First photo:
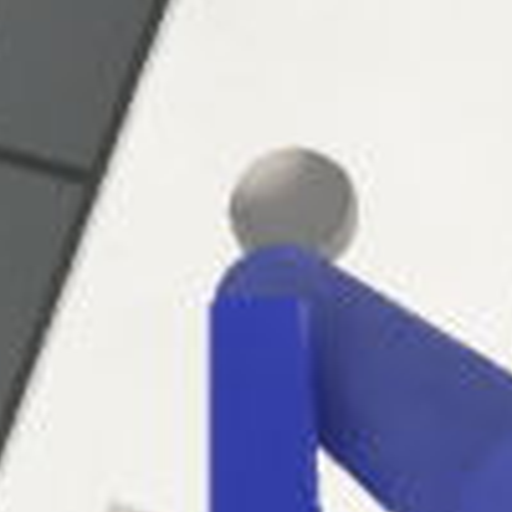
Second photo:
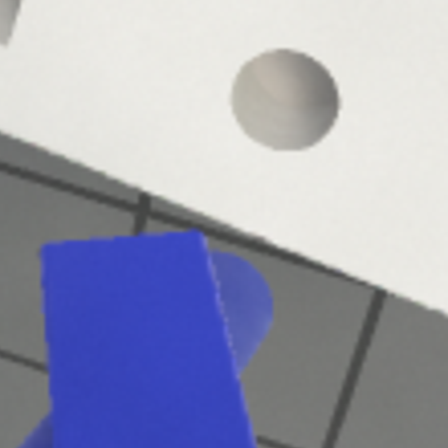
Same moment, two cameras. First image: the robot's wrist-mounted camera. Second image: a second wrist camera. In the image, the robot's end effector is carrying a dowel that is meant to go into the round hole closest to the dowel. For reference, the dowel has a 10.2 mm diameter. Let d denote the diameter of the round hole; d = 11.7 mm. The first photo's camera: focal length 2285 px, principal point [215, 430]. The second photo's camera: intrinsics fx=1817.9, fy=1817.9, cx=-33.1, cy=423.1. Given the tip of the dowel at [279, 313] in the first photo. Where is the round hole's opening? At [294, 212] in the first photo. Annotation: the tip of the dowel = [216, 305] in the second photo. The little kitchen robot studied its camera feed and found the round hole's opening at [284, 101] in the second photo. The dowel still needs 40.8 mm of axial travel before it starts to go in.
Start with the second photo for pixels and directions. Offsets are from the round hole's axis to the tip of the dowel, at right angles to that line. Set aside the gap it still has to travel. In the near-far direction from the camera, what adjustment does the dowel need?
Move it nearer the camera.
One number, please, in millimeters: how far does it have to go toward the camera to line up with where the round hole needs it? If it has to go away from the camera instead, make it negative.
+1.6 mm
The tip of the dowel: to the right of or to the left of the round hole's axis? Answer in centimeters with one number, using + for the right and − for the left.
0.25
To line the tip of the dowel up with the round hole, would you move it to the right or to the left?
left
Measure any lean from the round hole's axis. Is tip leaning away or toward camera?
away
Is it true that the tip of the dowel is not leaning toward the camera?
Yes
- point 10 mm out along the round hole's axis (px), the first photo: [298, 228]
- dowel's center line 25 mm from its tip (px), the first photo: [370, 383]
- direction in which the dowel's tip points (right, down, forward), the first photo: [-0.20, -0.22, 0.95]
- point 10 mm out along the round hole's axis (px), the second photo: [266, 139]
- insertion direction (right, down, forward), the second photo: [0.33, -0.53, 0.78]
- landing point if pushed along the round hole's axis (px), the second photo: [300, 123]
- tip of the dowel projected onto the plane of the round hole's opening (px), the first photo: [266, 231]
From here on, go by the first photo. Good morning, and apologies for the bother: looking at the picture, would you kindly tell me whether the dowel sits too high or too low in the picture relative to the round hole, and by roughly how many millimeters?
Too low, by 1.7 mm
